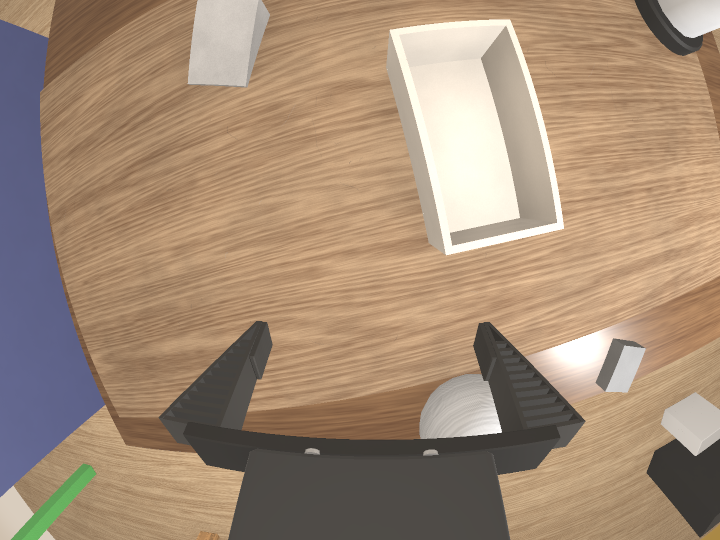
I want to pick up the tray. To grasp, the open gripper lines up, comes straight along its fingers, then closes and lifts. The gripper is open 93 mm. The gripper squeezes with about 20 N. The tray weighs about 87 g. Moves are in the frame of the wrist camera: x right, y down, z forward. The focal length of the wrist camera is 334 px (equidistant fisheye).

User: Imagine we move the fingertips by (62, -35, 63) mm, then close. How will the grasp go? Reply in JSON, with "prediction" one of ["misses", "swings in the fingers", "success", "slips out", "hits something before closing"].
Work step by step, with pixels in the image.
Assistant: Open fingertips: (392, 259) and (528, 260)
Their height above the table: 6 mm
Way in: clear.
Between the pads: nothing. They close 4 mm to the side of it.
Answer: {"prediction": "misses"}
